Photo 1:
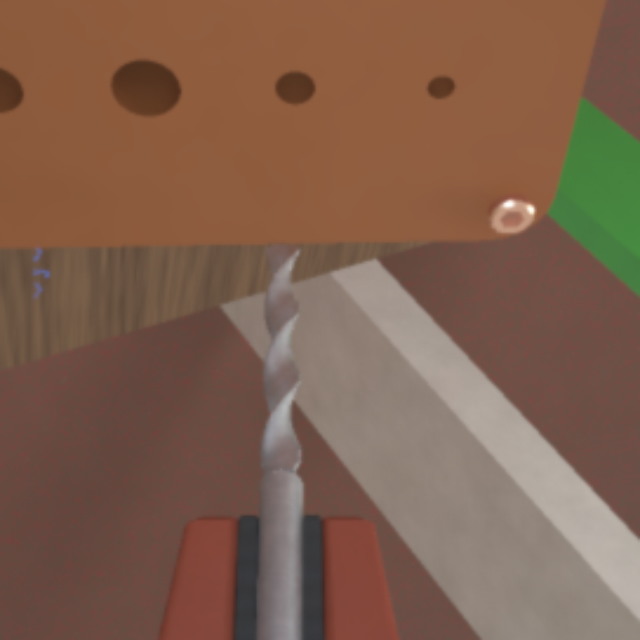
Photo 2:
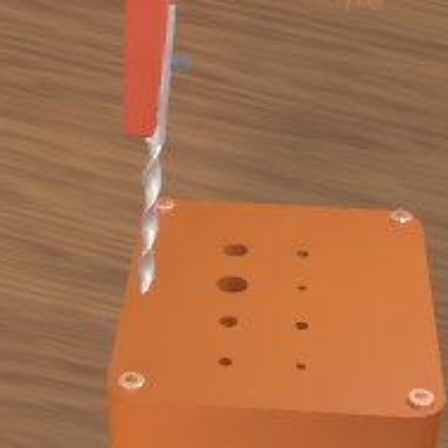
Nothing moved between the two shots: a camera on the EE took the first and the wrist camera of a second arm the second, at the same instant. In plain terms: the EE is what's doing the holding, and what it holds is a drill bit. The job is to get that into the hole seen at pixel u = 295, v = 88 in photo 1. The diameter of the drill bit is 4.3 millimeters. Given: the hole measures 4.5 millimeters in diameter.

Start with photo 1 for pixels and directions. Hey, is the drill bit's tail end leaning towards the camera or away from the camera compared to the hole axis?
Towards
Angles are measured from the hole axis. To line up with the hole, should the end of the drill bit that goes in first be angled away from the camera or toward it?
toward
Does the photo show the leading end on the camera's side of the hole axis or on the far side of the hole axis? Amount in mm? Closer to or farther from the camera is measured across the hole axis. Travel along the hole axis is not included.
Far side, 20 mm
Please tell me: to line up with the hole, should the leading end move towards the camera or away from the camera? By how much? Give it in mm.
Towards, 20 mm
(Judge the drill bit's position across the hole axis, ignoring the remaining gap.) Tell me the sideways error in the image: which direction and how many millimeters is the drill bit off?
Left, 2 mm
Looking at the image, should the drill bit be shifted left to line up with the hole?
No
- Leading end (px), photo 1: (283, 249)
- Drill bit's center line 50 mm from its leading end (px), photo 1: (279, 614)
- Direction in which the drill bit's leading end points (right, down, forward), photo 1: [-0.04, -0.73, 0.69]
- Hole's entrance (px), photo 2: (228, 321)
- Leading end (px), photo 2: (143, 289)
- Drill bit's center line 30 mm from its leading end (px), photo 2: (153, 164)
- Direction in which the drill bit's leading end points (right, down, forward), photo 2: [-0.09, 0.77, 0.64]
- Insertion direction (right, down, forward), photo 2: [-0.02, 0.75, 0.66]
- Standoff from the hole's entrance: 6 mm
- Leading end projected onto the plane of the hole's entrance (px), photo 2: (143, 312)
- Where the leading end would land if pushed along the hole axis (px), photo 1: (281, 215)
